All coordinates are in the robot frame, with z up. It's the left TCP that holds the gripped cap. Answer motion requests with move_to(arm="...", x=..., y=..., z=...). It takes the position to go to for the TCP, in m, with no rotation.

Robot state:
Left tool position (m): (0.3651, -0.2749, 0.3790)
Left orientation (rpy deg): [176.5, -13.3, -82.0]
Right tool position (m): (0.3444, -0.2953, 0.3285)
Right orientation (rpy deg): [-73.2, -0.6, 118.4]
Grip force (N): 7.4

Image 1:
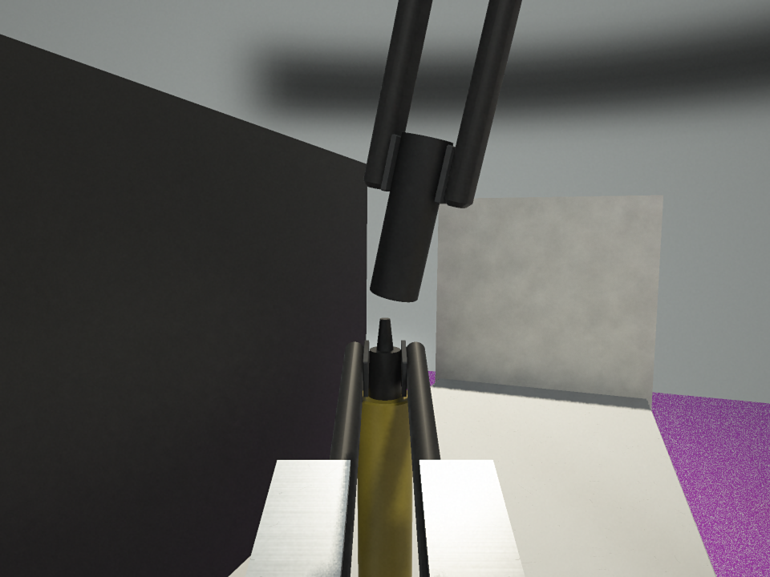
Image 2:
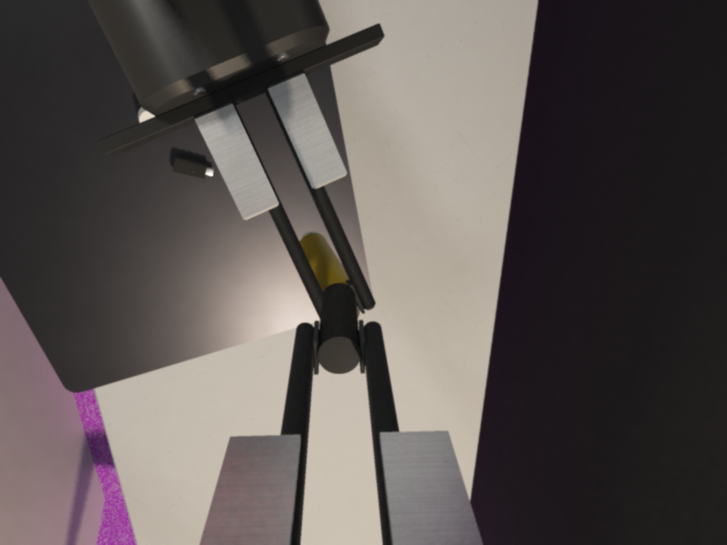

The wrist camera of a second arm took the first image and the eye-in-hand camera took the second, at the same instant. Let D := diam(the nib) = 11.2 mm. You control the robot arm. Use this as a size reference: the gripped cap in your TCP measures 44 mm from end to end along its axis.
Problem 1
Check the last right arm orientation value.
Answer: [-73.2, -0.6, 118.4]

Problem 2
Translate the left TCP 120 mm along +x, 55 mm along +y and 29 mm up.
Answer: move_to(arm="left", x=0.4851, y=-0.2199, z=0.4080)
